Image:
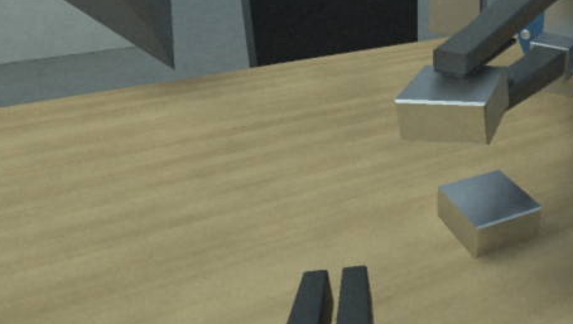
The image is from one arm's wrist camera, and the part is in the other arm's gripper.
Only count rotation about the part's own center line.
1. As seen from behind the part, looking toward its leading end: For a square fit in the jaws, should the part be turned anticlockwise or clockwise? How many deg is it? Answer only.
6° anticlockwise

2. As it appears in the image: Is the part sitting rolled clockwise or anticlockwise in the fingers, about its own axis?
anticlockwise

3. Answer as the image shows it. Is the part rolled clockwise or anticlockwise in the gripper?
anticlockwise

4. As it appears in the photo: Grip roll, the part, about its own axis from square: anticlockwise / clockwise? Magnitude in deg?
6° anticlockwise
